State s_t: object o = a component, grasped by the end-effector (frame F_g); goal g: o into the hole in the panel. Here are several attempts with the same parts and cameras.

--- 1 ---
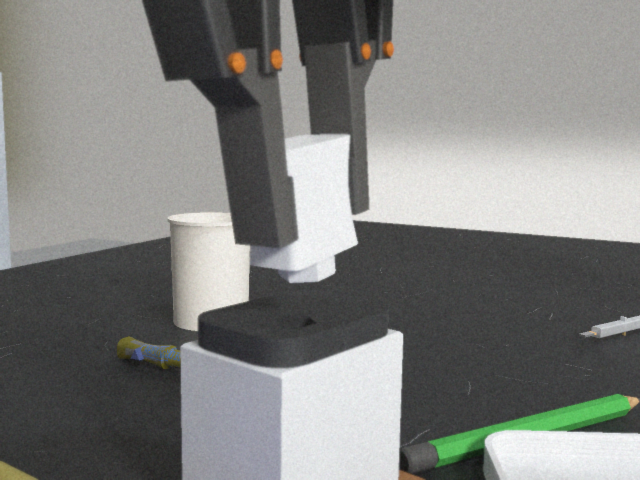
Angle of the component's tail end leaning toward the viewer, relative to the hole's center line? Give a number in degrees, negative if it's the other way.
5
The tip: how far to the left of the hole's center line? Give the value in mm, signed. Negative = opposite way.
-5.4
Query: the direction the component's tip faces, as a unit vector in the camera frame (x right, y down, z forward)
[0.08, 0.97, 0.25]

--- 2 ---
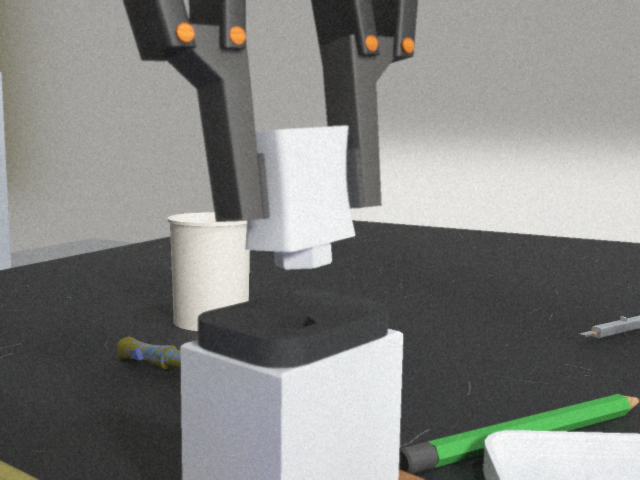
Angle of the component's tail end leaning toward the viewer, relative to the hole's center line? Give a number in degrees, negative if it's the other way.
-1
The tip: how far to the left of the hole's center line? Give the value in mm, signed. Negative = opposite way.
-4.2
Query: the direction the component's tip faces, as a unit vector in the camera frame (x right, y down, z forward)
[0.07, 0.99, 0.14]
